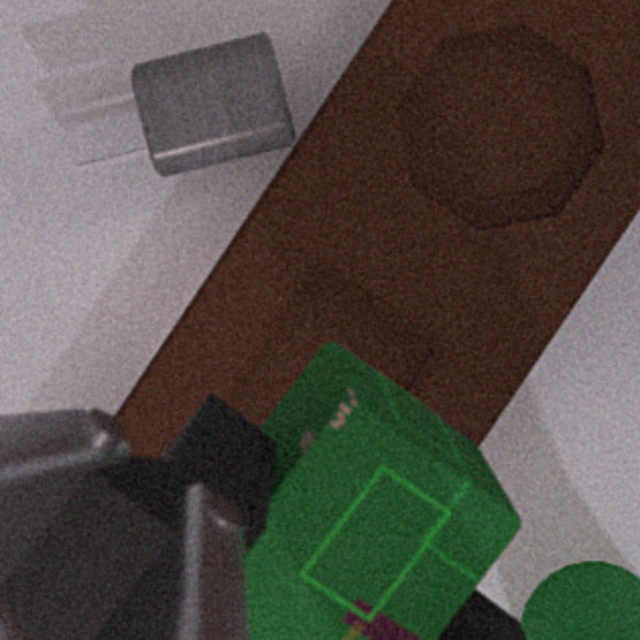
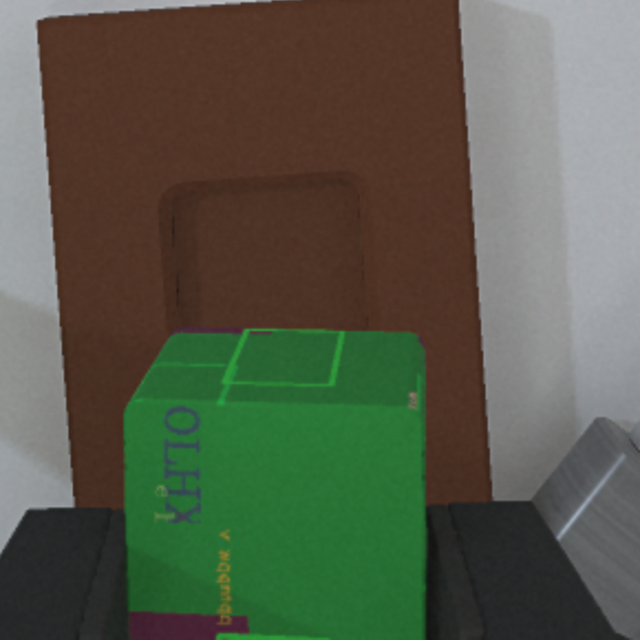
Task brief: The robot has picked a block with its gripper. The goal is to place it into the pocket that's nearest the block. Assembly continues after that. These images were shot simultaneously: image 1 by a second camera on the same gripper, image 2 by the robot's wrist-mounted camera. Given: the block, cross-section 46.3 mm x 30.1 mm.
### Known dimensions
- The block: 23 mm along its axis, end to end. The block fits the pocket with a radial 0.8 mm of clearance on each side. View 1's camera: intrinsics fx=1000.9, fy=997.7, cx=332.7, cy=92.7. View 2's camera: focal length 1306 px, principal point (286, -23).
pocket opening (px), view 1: (318, 398)
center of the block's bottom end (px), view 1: (315, 511)
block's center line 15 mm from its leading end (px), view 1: (325, 565)
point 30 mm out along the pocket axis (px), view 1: (317, 451)
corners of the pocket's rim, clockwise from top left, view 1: (319, 268), (439, 347), (318, 527), (197, 449)
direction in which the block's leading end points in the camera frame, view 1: [-0.11, -0.09, 0.99]
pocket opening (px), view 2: (273, 330)
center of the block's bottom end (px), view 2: (297, 523)
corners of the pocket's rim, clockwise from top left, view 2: (168, 195), (357, 181), (377, 464), (190, 478)
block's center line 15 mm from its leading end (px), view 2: (283, 588)
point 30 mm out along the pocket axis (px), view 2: (273, 392)
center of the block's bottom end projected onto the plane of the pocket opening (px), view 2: (290, 350)
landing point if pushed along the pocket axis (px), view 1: (317, 378)
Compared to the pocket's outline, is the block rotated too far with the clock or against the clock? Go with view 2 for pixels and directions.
with
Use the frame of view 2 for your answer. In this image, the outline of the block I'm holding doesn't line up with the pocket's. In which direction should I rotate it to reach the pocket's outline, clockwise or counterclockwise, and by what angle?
Counterclockwise, 3°.
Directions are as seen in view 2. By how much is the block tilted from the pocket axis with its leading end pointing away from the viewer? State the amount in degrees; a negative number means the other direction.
-1
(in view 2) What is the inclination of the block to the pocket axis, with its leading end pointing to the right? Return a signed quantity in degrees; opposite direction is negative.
+7
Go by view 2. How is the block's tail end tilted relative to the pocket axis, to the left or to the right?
left
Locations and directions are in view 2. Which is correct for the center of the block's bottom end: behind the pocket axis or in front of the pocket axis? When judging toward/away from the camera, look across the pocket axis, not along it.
behind
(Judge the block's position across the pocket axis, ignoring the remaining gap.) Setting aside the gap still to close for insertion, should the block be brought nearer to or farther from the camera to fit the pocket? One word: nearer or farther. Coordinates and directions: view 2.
nearer
